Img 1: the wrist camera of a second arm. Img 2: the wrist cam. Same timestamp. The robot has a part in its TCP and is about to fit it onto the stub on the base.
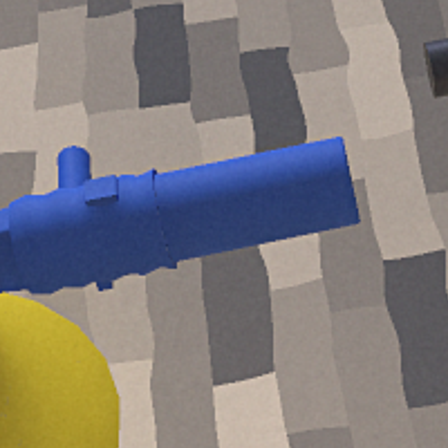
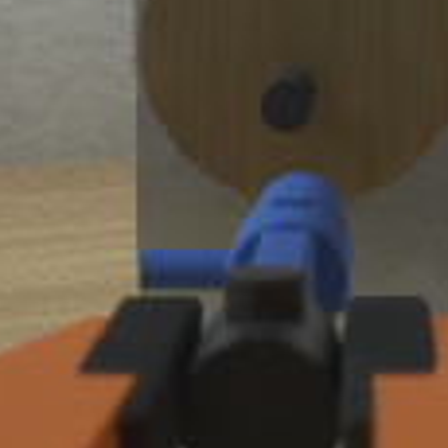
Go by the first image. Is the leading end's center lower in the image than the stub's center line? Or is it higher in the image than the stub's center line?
lower

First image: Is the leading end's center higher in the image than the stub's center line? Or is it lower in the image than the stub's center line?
lower
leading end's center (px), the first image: (351, 179)
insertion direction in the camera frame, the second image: [-0.02, -0.08, 1.00]
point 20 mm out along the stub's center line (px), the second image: (282, 116)
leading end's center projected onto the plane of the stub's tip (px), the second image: (301, 206)

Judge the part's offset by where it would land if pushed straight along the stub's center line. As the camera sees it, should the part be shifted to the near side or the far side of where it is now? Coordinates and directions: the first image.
the near side

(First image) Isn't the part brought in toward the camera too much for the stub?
No
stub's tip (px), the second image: (286, 106)

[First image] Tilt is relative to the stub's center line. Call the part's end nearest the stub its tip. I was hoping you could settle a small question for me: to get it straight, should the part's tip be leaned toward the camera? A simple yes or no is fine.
No

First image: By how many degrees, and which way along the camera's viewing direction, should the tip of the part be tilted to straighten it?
1.9° away from the camera
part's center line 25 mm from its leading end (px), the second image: (293, 251)
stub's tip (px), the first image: (429, 70)
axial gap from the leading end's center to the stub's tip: 12 mm
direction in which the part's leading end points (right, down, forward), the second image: [0.00, -0.11, 0.99]
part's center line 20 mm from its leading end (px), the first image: (198, 211)
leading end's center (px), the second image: (300, 217)
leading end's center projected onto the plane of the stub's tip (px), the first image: (442, 162)
